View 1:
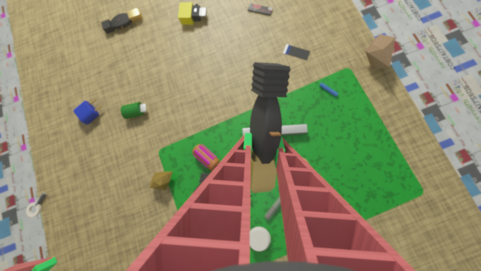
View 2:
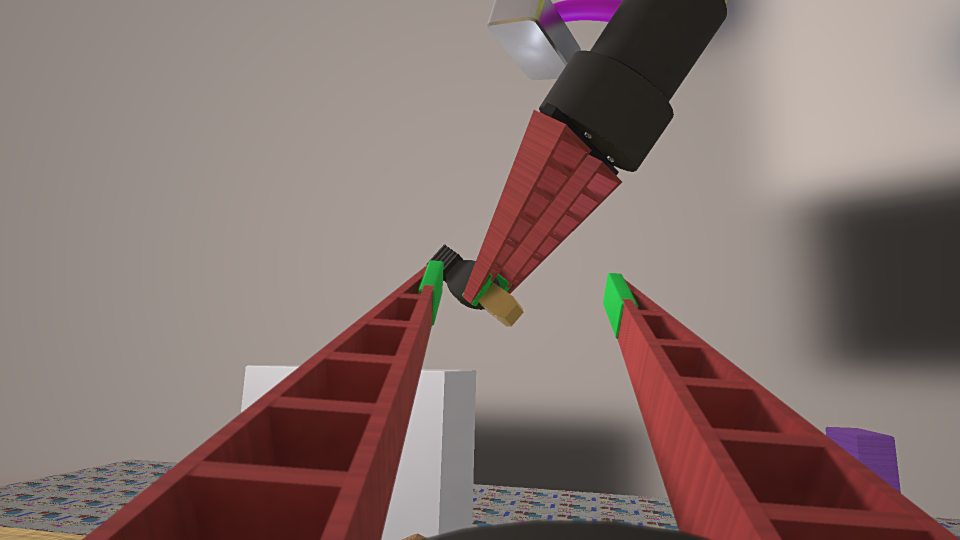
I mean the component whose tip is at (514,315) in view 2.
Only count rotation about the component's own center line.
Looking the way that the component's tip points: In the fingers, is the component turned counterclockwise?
Yes
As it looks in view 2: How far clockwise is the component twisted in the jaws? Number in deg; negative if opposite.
+17
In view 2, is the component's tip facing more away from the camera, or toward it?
Toward
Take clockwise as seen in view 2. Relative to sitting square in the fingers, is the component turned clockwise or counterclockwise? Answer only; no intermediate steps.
Clockwise
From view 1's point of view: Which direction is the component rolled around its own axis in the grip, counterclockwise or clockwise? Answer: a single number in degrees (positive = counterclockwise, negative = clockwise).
+17
